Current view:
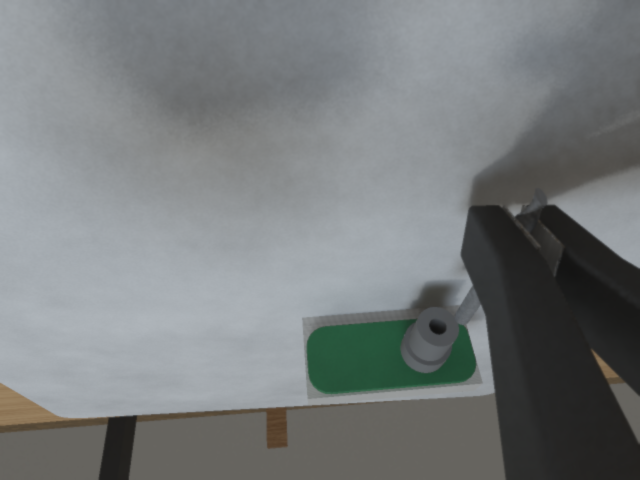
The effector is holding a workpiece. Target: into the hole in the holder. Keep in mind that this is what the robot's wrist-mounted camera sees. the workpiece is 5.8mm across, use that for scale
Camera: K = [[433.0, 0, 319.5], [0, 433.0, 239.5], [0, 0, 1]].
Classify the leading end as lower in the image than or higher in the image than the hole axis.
lower
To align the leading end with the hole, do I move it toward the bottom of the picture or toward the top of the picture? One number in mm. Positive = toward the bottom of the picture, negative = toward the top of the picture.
-0.7
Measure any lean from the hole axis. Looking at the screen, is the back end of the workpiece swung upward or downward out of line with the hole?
upward
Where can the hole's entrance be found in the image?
(437, 326)
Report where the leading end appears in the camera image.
(461, 318)
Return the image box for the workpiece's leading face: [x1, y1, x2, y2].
[455, 313, 467, 324]
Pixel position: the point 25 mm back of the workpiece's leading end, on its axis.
(481, 287)
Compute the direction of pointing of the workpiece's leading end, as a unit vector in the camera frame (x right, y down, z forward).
[0.00, 0.57, 0.82]
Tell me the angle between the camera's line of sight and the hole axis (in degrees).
26
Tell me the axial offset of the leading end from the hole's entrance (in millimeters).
10.0
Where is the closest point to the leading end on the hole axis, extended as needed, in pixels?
(443, 316)
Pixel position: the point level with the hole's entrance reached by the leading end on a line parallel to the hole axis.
(454, 327)
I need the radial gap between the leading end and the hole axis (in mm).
6.8
